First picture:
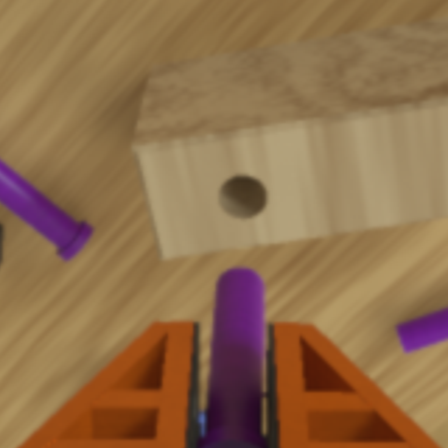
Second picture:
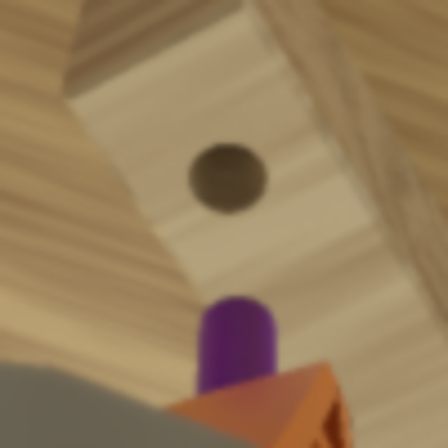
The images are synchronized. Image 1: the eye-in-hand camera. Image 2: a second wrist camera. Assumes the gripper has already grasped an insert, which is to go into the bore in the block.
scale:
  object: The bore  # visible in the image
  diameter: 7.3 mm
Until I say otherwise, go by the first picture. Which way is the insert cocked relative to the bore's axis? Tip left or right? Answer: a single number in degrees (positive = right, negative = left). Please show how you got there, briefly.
Tip at [239, 287]
20 mm back along its center line: [235, 390]
If it were straight, that would be at [237, 391]
The difference has a component of 2.2 px left
At about 9.53 px/mm, that's 2.2 / 9.53 = 0.2 mm
Its back end leans asin(0.2 / 20) = 1° that way, so its tip points right
Answer: 1
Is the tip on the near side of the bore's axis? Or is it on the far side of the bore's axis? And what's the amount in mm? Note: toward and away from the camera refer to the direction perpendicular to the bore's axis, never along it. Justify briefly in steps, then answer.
The first picture: tip at [239, 287], bore at [242, 197]
The second picture: tip at [237, 329], bore at [227, 179]
Let g be the gap along the axis, d the offset away from the first picture's camera, and s the offset to the right in the first picture
s ≈ -0.1 mm
In the first picture it looks 11.1 mm out along the axis: 0.46 g + 0.89 d = 11.1
In the second picture it looks 1.1 mm across the axis (right is positive): -0.94 d + 0.35 s = 1.1
Solving: g = 26.5 mm, d = -1.2 mm
Answer: Near side, 1.2 mm
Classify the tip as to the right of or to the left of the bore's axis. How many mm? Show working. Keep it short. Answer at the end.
Tip at [239, 287], bore at [242, 197]
Gap along the axis ≈ 26.1 mm
Pushed straight in, it lands at [242, 190]
Its miss has a component of 1.0 px left
Scale that way ≈ 6.88 px/mm
Offset = 1.0 / 6.88 = 0.1 mm
Answer: Left, 0.1 mm
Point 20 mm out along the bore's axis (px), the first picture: [241, 269]
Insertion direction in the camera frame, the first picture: [0.00, -0.49, 0.87]
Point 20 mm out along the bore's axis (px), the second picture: [224, 293]
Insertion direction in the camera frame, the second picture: [-0.01, -0.48, 0.88]
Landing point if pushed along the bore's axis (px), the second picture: [239, 174]
